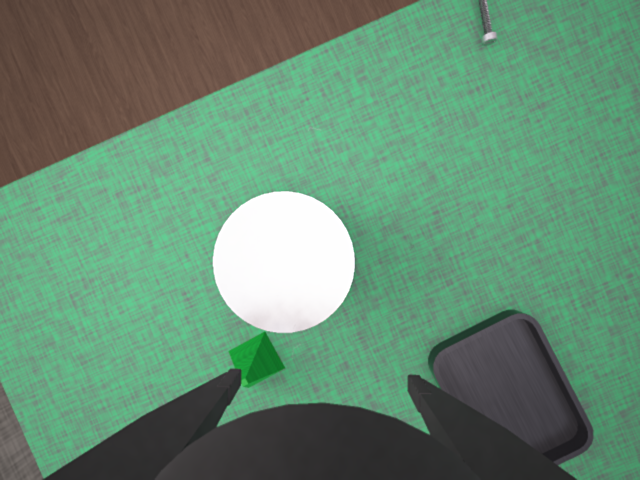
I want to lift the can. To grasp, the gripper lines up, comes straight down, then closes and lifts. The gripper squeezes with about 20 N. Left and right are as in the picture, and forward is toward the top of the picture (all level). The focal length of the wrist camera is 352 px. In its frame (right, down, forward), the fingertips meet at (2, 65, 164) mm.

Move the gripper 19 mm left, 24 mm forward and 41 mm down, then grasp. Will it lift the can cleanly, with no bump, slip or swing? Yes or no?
No

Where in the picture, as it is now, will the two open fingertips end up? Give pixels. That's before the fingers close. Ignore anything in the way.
(225, 308) and (357, 312)

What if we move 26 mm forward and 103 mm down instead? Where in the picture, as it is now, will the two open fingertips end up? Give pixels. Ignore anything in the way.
(274, 287) and (376, 290)

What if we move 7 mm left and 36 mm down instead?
(245, 351) and (381, 355)

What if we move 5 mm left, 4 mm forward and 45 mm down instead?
(252, 338) and (382, 342)

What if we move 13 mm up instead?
(234, 389) and (413, 395)

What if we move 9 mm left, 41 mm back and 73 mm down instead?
(255, 393) and (369, 397)

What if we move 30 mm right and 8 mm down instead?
(307, 371) and (466, 376)

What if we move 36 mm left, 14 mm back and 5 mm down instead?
(170, 401) and (328, 407)

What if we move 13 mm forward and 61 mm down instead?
(264, 318) and (385, 321)
